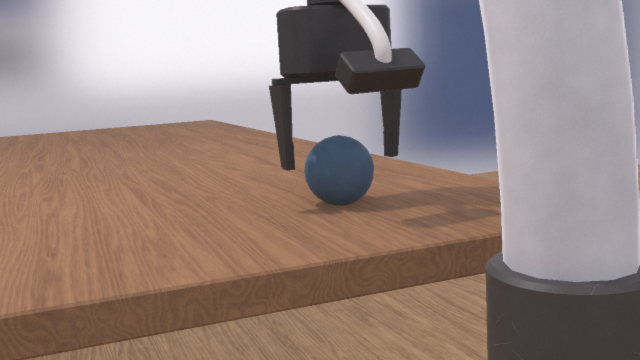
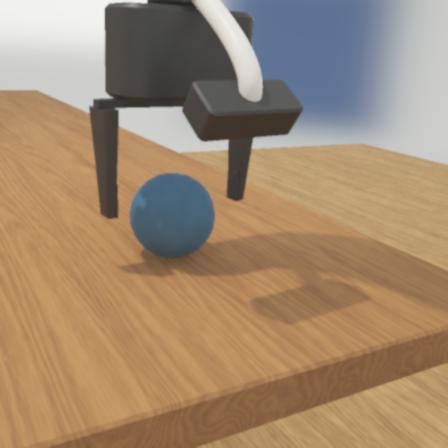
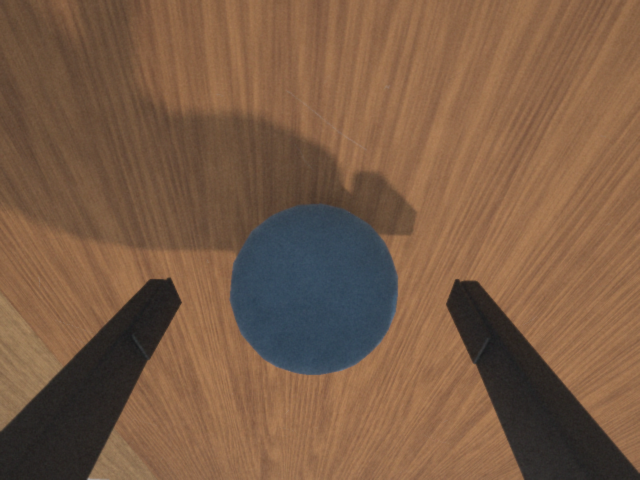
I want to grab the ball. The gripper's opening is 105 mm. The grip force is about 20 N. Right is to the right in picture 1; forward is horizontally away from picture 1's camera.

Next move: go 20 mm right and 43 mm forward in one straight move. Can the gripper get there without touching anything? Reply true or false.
false
